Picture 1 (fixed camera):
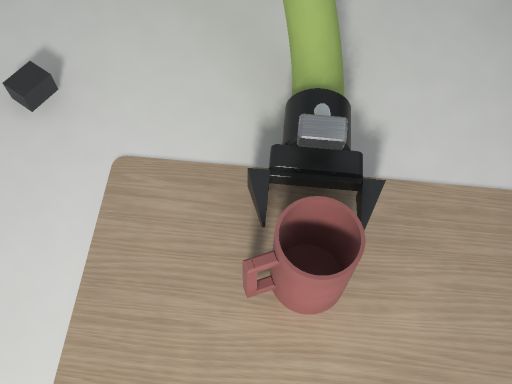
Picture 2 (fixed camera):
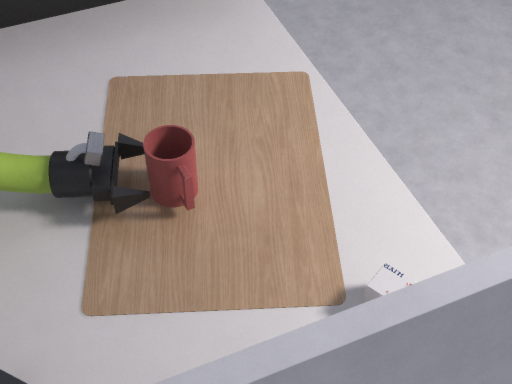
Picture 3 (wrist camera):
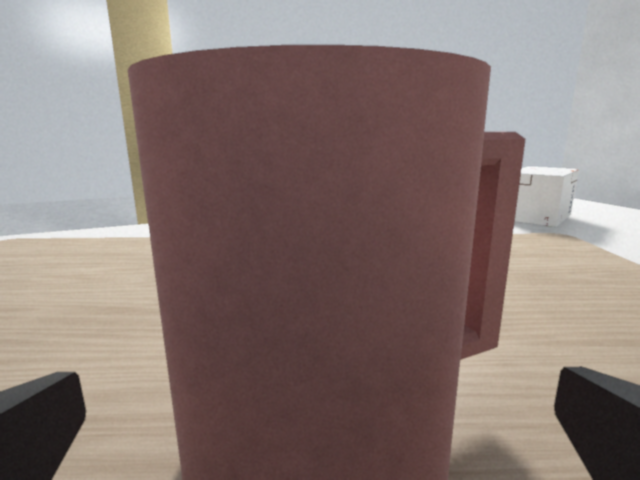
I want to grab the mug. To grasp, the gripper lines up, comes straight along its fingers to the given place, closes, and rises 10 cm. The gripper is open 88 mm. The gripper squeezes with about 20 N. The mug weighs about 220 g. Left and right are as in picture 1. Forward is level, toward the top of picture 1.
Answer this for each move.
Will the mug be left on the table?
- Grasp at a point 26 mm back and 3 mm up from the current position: No.
